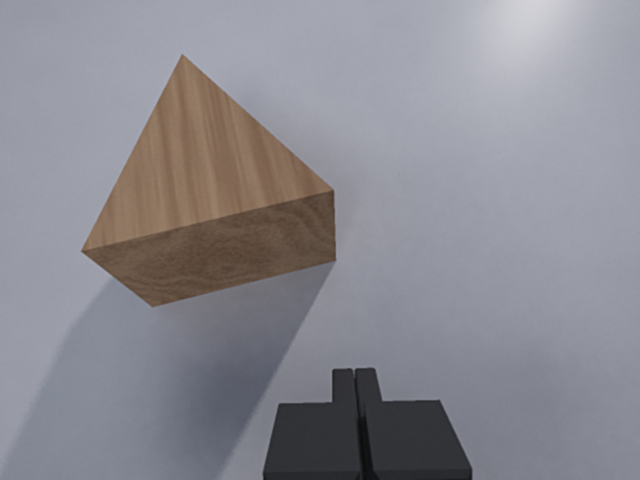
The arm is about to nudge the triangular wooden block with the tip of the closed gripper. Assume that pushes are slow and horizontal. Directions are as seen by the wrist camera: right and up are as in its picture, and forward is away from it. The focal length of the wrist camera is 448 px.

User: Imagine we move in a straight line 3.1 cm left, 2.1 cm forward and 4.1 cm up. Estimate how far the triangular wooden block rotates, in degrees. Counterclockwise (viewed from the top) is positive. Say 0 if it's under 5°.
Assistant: 0

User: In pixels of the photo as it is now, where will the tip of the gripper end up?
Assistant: (250, 250)

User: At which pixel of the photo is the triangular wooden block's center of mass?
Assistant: (220, 200)

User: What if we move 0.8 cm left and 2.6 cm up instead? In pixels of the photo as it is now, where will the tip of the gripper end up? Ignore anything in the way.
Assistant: (324, 308)
